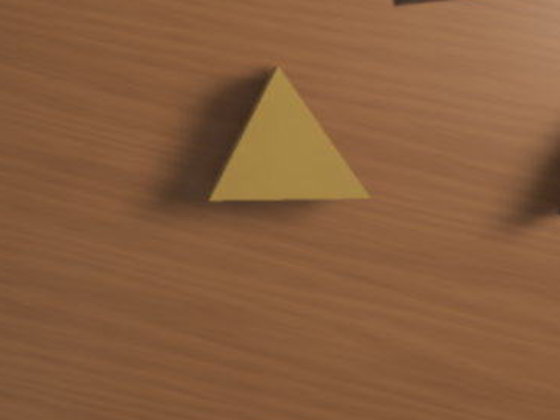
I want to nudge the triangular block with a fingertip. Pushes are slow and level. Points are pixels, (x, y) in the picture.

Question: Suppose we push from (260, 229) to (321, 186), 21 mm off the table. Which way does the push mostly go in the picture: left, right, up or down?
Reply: right

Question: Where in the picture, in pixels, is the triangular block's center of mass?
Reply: (283, 151)

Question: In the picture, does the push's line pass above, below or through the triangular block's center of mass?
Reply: Below it

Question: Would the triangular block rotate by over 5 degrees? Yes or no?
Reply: Yes
